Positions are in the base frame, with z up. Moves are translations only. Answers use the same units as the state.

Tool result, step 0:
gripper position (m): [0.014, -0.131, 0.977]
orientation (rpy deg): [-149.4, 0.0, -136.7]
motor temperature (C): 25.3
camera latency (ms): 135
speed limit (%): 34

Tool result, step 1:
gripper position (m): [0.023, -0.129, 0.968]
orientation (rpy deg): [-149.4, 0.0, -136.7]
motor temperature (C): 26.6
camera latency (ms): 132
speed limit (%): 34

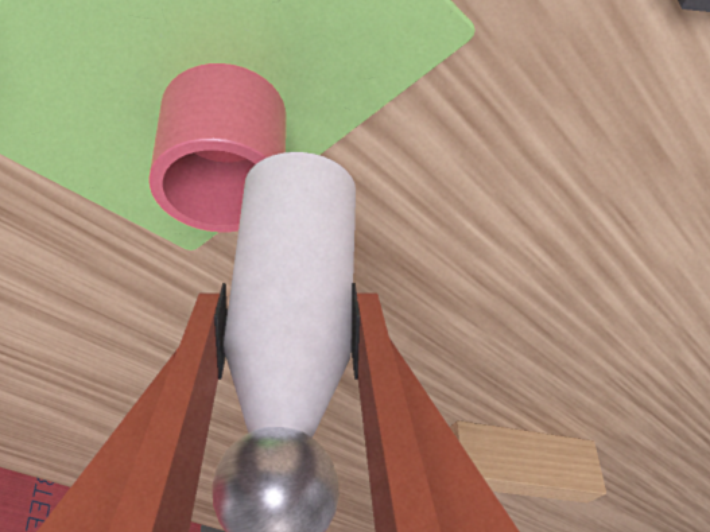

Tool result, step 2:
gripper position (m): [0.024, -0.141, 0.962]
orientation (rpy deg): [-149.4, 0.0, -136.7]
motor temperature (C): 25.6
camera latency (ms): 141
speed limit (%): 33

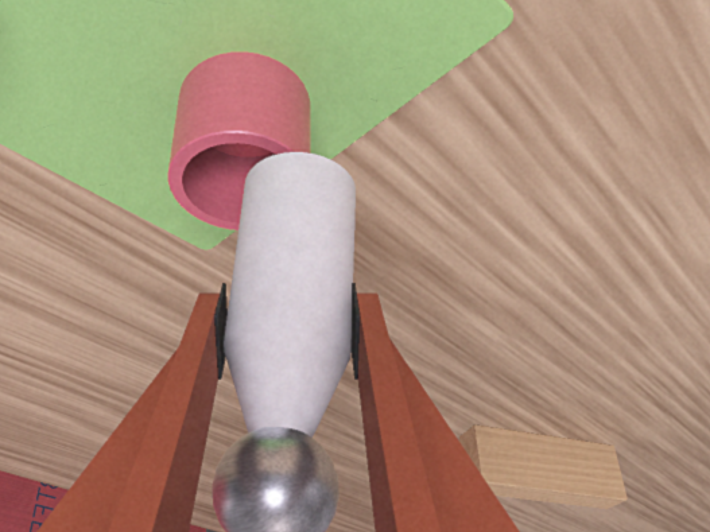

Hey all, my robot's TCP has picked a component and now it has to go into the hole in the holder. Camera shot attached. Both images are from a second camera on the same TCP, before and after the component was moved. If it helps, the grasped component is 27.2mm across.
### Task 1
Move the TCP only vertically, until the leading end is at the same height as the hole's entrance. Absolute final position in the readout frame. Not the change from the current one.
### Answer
[0.024, -0.141, 0.952]
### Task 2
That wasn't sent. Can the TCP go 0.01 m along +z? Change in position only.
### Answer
[0.000, 0.000, 0.010]
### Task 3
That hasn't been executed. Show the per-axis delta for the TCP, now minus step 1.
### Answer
[0.001, -0.012, -0.006]
